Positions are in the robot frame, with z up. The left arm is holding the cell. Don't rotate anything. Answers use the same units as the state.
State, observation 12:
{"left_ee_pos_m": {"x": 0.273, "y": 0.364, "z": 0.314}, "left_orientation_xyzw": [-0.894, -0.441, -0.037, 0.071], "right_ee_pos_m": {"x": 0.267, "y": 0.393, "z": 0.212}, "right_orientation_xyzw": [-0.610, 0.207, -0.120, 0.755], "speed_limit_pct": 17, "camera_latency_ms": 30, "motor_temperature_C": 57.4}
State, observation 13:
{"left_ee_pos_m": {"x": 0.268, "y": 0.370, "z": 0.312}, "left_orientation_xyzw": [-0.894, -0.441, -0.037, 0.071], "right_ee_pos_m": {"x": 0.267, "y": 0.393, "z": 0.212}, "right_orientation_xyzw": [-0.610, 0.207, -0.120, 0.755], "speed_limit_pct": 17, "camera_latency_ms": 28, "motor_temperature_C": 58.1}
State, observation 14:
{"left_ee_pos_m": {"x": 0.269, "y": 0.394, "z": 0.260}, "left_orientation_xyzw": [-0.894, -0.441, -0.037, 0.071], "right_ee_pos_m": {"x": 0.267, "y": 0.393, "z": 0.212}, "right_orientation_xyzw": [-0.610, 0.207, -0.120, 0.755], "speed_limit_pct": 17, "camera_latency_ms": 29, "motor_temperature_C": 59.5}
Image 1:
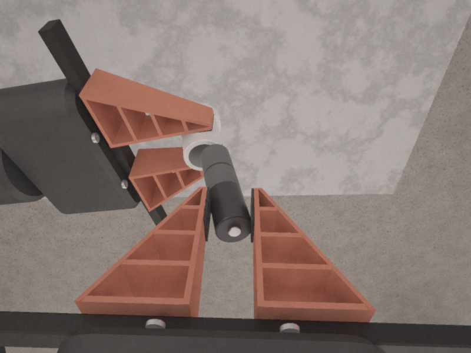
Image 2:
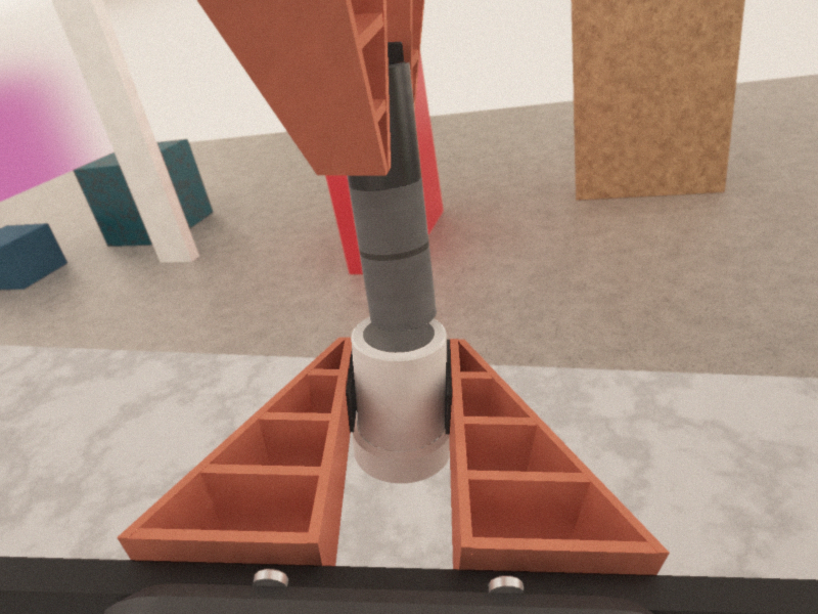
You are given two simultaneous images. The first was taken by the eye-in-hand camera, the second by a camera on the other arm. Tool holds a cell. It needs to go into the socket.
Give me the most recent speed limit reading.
17%
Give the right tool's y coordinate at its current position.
0.393
